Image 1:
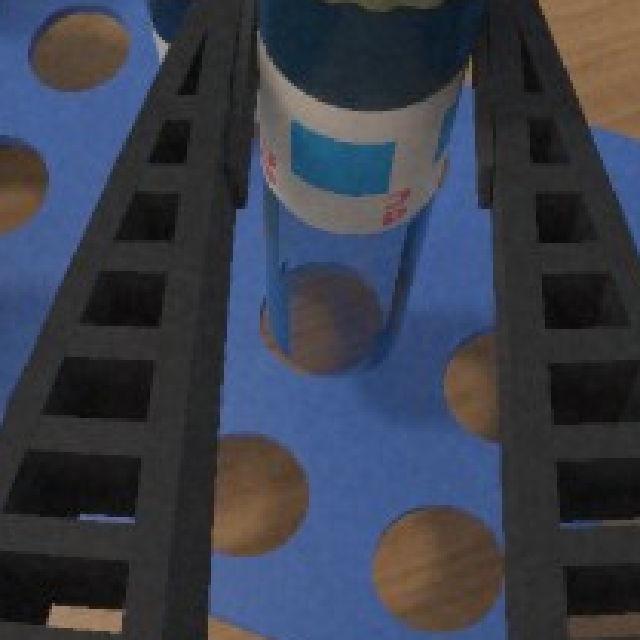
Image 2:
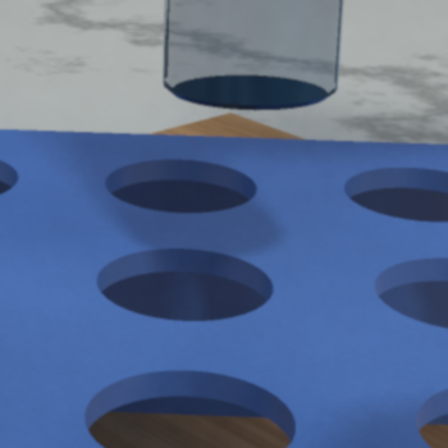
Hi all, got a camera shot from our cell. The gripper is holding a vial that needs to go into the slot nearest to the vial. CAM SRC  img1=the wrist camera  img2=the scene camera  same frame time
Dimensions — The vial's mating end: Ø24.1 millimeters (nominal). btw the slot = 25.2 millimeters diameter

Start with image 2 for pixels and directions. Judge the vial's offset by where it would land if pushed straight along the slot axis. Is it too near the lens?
No

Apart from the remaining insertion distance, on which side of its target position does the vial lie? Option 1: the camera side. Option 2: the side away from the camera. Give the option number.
2

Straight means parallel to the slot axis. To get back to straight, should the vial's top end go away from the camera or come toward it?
Toward

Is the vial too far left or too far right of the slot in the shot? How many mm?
Right, 7 mm
